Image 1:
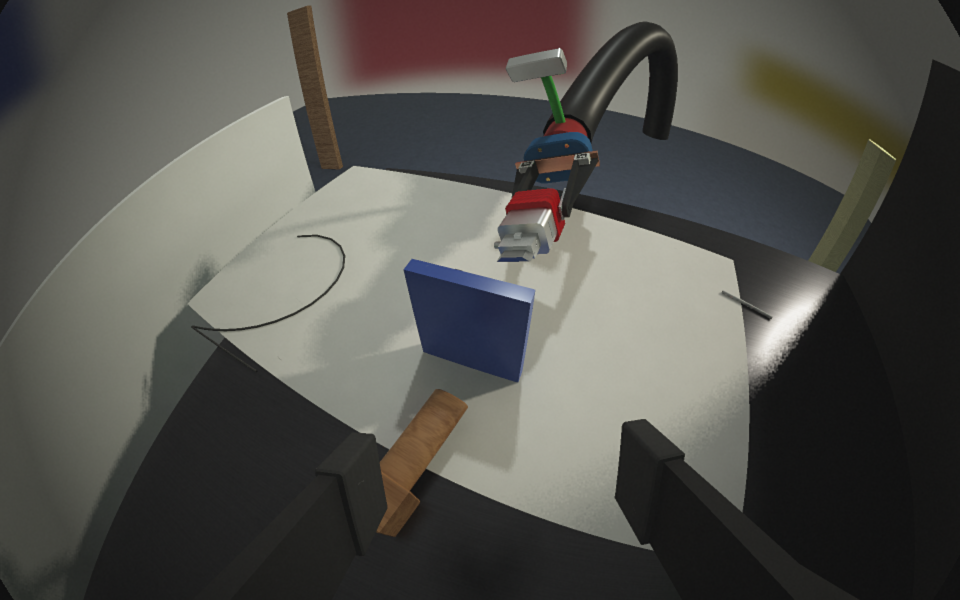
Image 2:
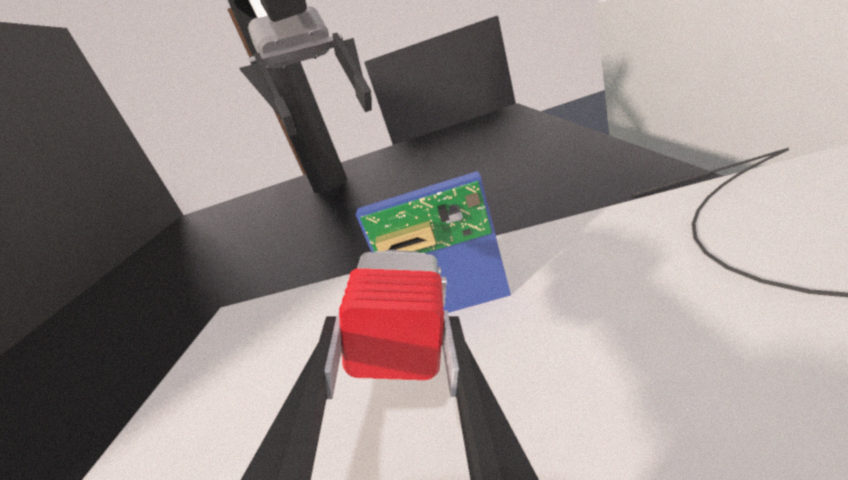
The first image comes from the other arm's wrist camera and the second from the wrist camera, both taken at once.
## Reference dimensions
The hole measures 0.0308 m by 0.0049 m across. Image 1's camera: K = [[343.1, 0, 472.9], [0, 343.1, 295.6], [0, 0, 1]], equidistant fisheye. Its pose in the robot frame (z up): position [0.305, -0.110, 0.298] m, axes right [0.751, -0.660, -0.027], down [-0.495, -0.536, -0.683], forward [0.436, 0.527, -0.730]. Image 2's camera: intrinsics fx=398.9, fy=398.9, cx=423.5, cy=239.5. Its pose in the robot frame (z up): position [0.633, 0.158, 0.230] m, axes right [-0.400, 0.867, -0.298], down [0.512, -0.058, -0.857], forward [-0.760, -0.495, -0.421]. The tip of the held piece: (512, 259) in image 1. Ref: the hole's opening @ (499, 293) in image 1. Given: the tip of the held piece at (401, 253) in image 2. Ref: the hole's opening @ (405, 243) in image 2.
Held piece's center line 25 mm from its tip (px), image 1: (522, 241)
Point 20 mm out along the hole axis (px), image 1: (507, 276)
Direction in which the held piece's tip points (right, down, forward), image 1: [-0.41, 0.67, -0.62]
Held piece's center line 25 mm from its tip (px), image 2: (398, 274)
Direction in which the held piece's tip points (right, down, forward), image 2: [0.00, -0.45, 0.90]
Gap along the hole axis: 30 mm
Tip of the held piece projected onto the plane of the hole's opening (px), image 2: (401, 233)
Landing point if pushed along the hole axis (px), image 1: (499, 285)
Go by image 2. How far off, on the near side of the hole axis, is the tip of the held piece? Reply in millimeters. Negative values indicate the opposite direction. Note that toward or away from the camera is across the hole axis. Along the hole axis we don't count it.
8
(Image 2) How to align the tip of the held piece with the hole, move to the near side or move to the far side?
Far side
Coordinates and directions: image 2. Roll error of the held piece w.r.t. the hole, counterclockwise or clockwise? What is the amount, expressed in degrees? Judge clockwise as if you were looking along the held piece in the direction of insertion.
20° clockwise
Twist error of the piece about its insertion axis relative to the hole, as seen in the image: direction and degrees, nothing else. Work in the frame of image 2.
clockwise 20°
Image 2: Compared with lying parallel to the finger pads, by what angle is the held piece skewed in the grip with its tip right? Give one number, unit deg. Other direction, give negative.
4
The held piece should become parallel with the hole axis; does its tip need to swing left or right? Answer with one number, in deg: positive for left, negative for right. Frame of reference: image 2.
2
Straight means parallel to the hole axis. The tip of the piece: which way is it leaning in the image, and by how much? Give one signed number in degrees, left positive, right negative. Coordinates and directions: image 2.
-2°
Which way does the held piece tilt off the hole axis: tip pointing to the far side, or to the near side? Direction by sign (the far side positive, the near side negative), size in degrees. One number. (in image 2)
-1
